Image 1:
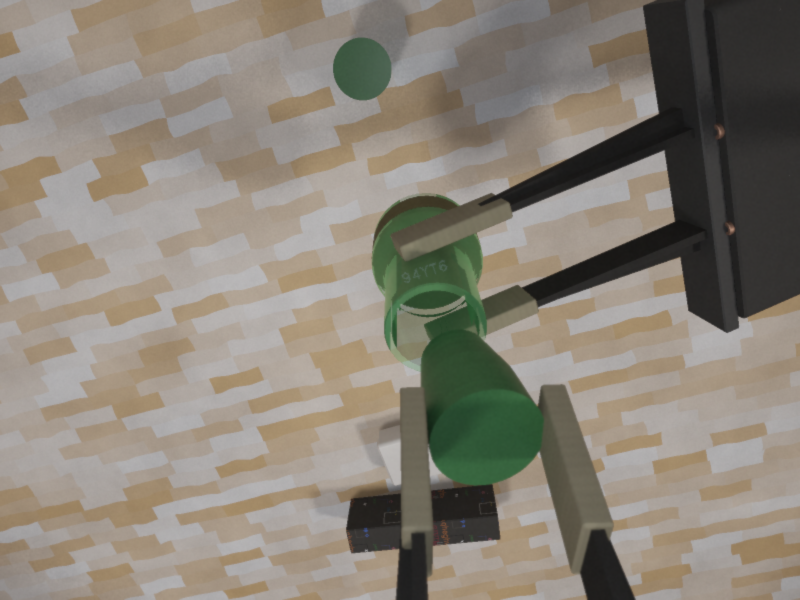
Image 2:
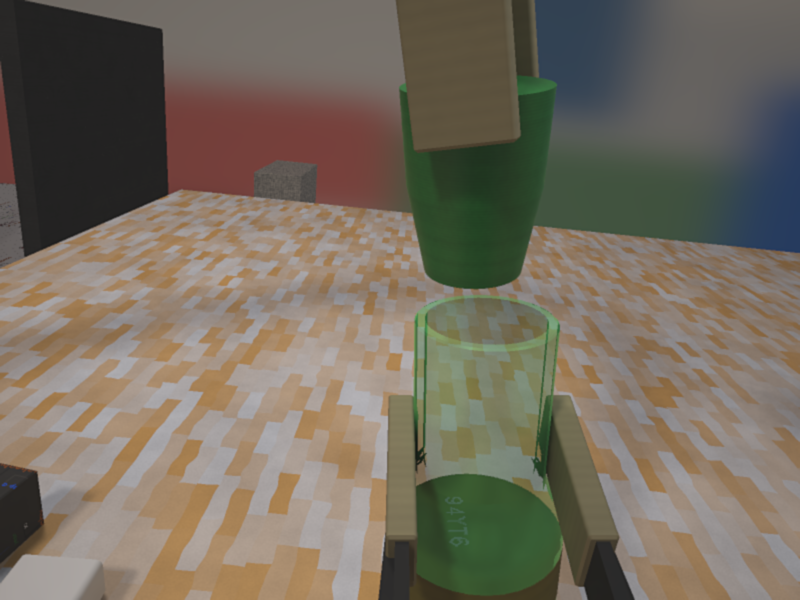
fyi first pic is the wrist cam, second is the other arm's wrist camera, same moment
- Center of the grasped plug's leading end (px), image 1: [455, 360]
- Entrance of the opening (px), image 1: [435, 330]
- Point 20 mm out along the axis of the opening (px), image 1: [440, 367]
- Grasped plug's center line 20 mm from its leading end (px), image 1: [472, 402]
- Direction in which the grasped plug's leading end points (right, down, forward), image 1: [-0.13, -0.43, 0.89]
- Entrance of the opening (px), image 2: [486, 318]
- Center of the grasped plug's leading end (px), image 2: [472, 267]
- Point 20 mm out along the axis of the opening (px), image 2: [491, 225]
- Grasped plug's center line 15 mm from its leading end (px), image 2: [474, 193]
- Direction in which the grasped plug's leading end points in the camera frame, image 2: [0.03, 0.89, 0.46]
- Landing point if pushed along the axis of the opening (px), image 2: [469, 325]
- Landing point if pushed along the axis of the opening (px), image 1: [451, 337]

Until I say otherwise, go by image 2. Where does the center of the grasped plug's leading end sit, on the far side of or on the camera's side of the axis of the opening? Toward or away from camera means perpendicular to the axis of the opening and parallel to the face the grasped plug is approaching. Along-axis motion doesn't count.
Camera's side

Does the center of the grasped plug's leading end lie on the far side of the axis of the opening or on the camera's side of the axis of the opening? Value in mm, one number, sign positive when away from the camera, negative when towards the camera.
-4

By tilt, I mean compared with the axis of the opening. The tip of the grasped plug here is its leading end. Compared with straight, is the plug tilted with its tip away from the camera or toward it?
It's tilted with its tip away from the camera.

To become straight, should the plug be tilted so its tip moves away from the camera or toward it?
It should be tilted so its tip moves toward the camera.

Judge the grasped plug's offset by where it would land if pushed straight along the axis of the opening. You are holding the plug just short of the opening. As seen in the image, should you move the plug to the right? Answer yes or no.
Yes

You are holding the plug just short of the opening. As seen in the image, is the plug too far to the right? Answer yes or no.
No

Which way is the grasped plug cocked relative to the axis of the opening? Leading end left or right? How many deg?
1 deg right

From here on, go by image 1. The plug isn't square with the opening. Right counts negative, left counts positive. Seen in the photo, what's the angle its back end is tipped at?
-7°

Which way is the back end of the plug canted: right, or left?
It's canted right.
